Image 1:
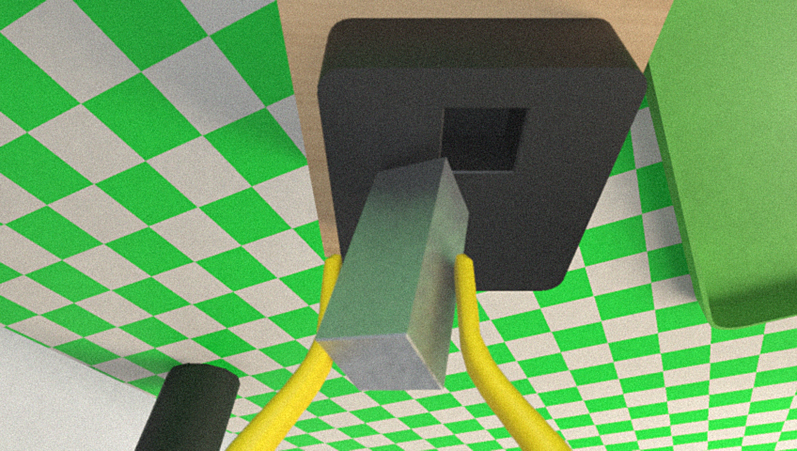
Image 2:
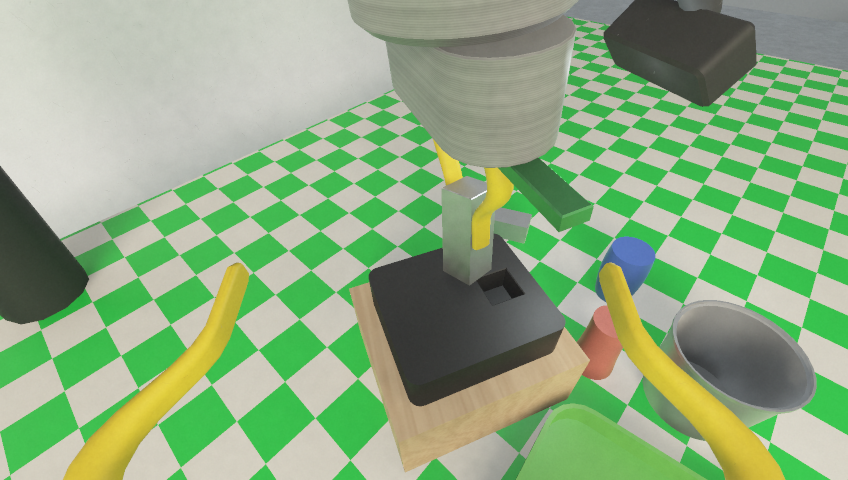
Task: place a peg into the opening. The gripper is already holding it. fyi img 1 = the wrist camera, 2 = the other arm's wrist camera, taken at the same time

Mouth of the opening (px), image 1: (480, 142)
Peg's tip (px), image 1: (424, 191)
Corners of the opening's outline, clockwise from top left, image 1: (444, 109), (527, 109), (513, 172), (439, 172)
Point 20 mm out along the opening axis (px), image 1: (492, 203)
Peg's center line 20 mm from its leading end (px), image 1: (409, 250)
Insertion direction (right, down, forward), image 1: [0.00, -0.74, 0.67]
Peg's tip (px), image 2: (467, 270)
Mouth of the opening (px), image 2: (499, 285)
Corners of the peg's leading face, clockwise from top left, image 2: (443, 271), (465, 256), (491, 269), (469, 286)
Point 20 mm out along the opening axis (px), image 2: (504, 260)
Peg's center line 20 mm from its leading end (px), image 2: (467, 238)
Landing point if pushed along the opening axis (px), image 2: (466, 275)
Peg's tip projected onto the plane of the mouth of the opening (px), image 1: (423, 181)

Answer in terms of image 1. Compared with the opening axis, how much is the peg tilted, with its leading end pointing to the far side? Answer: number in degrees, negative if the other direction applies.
5

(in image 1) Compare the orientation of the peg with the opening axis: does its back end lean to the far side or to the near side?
Near side

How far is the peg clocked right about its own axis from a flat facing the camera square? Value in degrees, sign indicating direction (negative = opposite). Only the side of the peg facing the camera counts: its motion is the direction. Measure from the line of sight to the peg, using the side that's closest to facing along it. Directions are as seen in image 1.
-32

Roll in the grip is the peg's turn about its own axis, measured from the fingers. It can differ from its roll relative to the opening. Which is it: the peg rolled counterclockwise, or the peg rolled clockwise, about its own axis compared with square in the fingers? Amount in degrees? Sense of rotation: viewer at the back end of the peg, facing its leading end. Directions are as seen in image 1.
23° counterclockwise

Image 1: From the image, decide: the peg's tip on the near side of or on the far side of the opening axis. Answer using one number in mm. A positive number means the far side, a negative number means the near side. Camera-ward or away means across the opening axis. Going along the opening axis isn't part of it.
10.1

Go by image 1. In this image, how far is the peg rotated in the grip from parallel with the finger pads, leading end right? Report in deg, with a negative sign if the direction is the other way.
12

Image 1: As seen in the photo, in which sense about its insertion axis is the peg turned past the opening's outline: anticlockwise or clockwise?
anticlockwise

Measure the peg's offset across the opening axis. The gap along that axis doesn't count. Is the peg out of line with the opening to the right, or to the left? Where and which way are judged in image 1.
left

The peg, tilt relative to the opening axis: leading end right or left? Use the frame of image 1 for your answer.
Right

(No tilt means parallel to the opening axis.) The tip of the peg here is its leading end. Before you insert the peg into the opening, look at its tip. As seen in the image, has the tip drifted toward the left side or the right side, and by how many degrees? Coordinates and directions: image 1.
The right side, 11 degrees
